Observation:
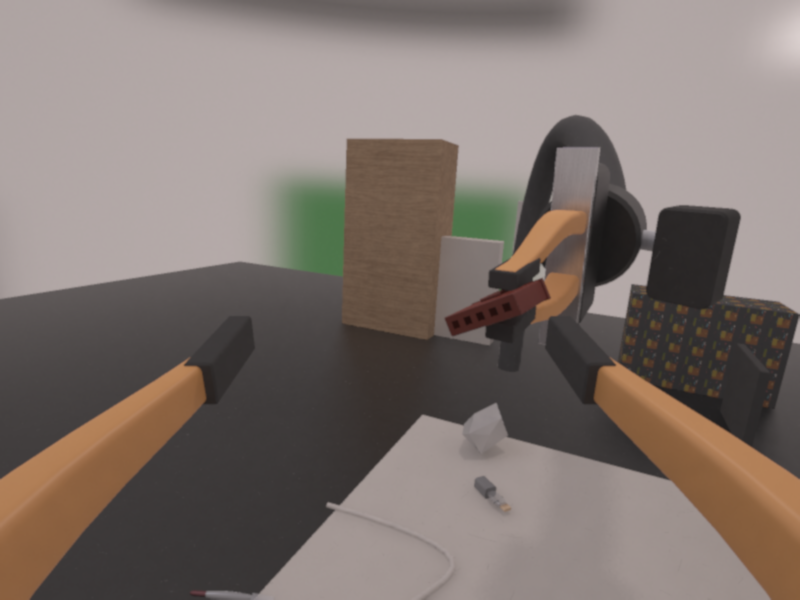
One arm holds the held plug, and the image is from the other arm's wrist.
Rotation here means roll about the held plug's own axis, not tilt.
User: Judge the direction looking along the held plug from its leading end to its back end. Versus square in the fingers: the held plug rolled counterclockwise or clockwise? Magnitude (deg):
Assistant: counterclockwise, 28.8°
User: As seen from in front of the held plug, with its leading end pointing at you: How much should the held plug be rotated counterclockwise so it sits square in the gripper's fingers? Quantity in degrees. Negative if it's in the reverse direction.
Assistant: -28.8
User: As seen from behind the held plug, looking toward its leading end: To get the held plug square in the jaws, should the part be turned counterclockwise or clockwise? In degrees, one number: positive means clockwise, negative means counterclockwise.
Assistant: -28.8
